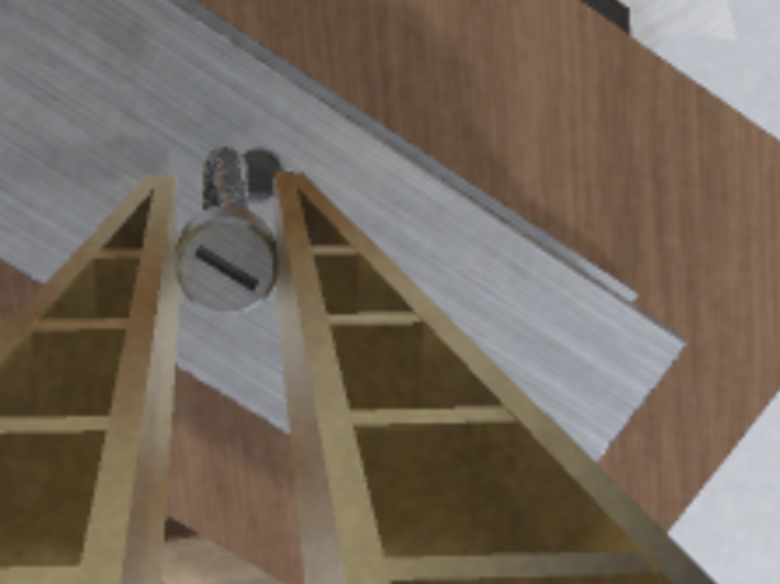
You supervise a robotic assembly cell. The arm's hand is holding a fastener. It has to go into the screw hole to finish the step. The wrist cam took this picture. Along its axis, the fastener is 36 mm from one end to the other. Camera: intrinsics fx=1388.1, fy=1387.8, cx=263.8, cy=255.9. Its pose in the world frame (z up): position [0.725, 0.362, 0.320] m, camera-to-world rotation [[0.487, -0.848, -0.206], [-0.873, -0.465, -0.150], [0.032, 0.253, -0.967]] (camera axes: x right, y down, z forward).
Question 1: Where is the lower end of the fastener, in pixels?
[224, 166]

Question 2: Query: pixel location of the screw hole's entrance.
[257, 176]

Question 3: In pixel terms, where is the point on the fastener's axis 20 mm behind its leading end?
[225, 216]

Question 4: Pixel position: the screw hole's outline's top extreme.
[257, 150]

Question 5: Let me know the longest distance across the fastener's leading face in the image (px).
41

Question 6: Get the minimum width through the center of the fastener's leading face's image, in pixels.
40

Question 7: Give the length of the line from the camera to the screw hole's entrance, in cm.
17.2 cm

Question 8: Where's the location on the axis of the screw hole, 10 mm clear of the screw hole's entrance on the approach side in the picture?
[259, 193]

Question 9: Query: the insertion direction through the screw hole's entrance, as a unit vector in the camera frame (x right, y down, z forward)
[-0.03, -0.25, 0.97]

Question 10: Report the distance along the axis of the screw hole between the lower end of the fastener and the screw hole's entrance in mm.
Can't tell exactly from nearly end-on: roughly 0 to 13 mm. A look from the side would settle it.

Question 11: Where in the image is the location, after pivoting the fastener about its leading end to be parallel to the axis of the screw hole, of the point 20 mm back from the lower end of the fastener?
[225, 203]

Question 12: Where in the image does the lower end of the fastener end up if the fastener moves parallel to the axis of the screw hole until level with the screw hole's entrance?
[224, 151]

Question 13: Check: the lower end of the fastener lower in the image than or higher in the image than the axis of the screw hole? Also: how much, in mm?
3.1 mm higher

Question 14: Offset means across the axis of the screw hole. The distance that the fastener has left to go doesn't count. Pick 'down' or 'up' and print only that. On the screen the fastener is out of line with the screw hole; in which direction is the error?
up

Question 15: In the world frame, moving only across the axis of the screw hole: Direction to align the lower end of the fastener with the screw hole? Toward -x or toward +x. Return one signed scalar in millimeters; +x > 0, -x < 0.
-0.7

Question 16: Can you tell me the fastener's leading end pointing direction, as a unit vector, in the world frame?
[0.06, 0.03, -1.00]

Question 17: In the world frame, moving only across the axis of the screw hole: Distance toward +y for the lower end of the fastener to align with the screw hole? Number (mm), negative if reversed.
-5.0

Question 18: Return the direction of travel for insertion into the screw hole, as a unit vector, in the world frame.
[0.00, 0.00, -1.00]

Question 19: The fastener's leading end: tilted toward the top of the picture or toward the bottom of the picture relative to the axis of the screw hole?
up
